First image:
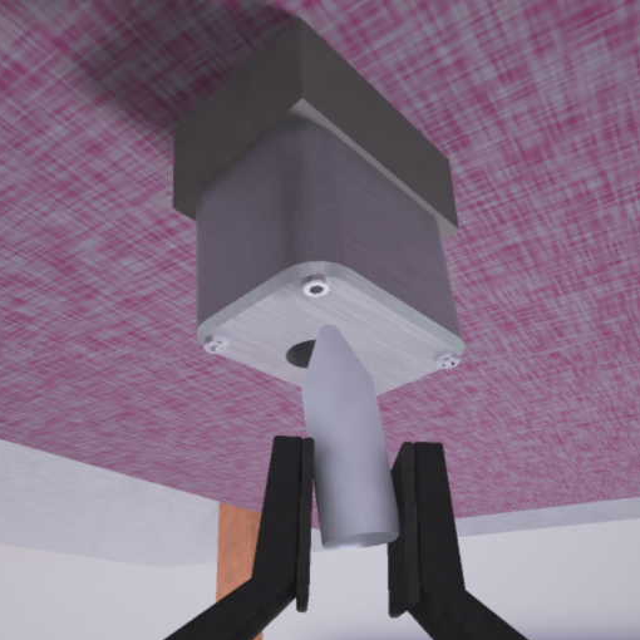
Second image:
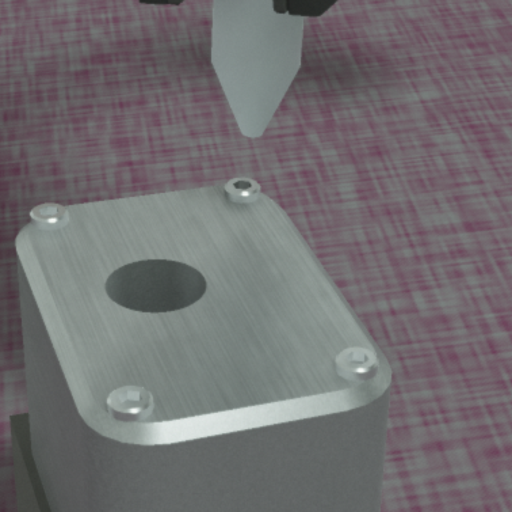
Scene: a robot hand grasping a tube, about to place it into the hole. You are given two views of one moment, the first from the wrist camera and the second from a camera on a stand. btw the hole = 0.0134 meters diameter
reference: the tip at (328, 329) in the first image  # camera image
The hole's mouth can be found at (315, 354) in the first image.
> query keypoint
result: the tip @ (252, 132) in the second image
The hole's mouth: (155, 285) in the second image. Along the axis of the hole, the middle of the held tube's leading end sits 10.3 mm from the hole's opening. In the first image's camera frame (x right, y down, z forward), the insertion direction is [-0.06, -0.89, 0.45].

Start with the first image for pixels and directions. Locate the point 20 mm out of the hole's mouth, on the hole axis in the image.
(323, 437)
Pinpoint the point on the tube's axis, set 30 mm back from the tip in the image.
(354, 493)
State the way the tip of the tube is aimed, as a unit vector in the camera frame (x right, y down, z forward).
[-0.11, -0.90, 0.42]
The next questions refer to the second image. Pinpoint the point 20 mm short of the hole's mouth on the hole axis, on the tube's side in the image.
(153, 149)
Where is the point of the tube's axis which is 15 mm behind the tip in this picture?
(257, 35)
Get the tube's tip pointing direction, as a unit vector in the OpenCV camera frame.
[-0.06, 0.81, 0.59]
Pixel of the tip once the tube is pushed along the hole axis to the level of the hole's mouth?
(250, 196)
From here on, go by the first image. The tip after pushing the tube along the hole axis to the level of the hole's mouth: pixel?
(322, 281)
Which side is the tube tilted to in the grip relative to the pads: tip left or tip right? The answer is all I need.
left
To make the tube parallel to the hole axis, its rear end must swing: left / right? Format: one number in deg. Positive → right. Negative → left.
-2.5
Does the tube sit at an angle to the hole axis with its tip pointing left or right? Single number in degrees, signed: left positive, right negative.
+2.5
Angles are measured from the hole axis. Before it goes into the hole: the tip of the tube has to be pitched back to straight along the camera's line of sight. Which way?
Away from the lens
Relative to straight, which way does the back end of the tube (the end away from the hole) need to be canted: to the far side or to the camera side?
Camera side
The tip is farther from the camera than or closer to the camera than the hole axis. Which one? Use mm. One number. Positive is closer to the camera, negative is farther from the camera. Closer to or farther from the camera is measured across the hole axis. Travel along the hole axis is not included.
+27.8
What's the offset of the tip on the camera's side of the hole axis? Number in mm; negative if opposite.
+27.8
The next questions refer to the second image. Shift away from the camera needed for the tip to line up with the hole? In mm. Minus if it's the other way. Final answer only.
-24.7
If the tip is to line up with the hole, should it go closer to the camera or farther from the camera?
closer
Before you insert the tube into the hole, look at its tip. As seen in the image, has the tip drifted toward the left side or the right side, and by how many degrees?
The left side, 1.6 degrees
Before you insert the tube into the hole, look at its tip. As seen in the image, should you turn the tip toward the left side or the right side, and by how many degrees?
The right side, 1.6 degrees
